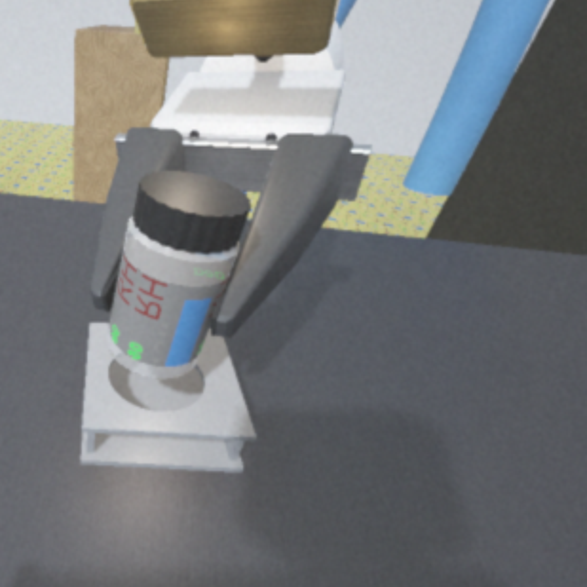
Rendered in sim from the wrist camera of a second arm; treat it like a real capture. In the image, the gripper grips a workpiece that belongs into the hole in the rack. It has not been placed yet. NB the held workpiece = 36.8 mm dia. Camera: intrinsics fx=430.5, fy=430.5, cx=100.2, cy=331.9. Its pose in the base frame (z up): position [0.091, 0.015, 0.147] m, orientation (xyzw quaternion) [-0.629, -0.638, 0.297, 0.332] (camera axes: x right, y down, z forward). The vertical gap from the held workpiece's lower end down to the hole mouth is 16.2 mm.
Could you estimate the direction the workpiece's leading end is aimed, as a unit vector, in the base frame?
[-0.04, -0.08, -1.00]

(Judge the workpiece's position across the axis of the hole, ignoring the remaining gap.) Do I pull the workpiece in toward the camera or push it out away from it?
Push it out away from the camera, 3 mm.

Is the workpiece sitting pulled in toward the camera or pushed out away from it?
Pulled in toward the camera, 3 mm.

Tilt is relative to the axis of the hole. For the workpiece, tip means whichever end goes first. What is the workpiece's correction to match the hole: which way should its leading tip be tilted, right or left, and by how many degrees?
Right, 5 degrees

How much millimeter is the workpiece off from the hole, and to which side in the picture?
4 mm to the left

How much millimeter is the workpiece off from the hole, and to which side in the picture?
4 mm to the left

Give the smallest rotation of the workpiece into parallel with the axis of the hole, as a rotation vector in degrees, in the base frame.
[5, -2, 0]

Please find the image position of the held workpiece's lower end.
(151,349)

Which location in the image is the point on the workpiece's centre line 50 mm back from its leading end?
(182,236)

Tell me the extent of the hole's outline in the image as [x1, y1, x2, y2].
[108, 345, 204, 411]

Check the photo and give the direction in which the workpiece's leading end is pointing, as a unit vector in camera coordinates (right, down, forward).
[-0.13, 0.77, 0.63]
